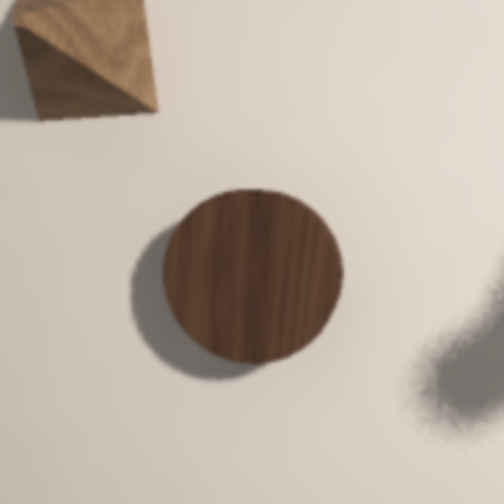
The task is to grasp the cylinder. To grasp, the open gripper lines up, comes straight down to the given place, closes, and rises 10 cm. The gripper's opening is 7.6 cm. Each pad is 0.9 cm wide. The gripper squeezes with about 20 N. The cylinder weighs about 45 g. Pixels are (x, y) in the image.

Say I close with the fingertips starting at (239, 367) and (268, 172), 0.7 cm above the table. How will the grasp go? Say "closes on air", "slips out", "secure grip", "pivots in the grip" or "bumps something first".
secure grip
